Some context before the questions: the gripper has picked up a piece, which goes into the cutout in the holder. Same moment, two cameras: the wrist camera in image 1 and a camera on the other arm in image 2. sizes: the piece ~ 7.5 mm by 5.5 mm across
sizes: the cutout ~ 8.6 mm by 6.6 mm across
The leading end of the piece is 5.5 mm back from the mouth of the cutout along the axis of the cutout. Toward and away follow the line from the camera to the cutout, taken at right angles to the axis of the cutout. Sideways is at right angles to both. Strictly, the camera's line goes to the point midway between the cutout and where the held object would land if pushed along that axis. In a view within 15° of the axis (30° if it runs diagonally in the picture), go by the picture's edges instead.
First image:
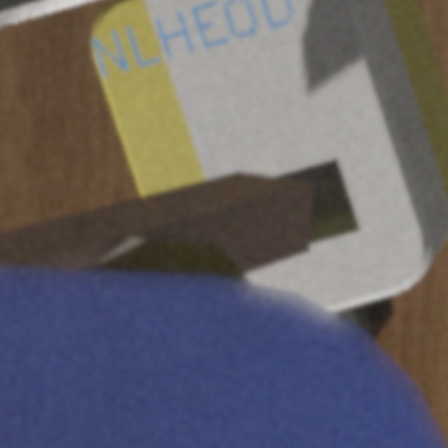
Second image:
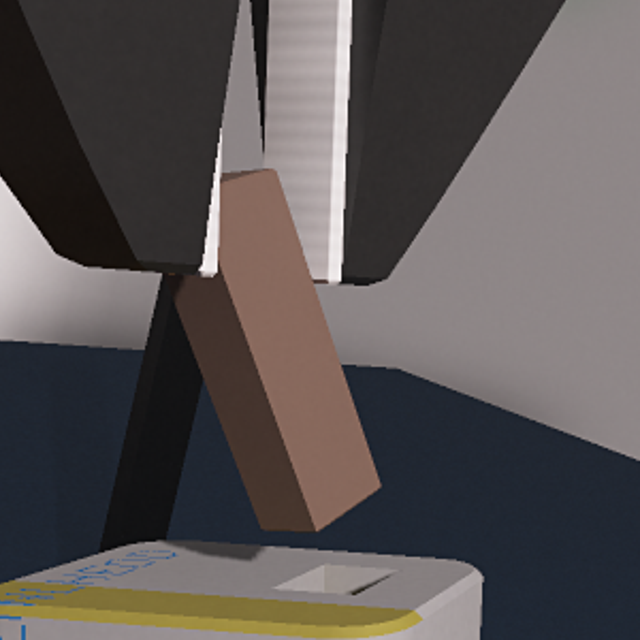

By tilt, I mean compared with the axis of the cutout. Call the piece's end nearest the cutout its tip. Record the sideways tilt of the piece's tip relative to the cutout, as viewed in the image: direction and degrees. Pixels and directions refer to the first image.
Right, 20.5°
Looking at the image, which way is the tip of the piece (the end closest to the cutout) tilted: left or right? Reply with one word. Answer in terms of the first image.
right
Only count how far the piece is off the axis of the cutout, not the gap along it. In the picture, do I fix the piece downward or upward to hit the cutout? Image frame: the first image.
Fix it downward in the picture.
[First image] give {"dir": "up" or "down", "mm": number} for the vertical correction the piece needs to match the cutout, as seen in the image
{"dir": "down", "mm": 1.8}
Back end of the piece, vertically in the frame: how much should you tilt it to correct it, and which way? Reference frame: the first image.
6.2°, down
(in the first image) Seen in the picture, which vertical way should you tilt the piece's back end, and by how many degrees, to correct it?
Down, 6.2°
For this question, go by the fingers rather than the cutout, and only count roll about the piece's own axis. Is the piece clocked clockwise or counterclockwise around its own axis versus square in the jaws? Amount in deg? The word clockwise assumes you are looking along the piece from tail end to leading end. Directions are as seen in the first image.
Counterclockwise, 0.3°
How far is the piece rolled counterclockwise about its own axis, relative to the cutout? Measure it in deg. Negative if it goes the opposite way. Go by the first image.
-17.6
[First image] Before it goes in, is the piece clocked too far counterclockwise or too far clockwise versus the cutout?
clockwise
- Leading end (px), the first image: (275, 210)
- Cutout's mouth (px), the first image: (301, 207)
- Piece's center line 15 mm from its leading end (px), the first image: (128, 255)
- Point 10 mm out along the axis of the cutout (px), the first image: (256, 251)
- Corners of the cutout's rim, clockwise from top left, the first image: (242, 185), (337, 158), (360, 230), (266, 257)
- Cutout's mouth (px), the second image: (339, 578)
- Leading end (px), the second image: (323, 509)
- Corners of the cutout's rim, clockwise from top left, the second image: (271, 588), (324, 564), (401, 569), (355, 594)
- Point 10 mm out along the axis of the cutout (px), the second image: (344, 457)
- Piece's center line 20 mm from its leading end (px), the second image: (239, 274)
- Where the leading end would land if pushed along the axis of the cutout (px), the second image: (321, 576)
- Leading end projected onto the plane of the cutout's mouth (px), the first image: (300, 188)
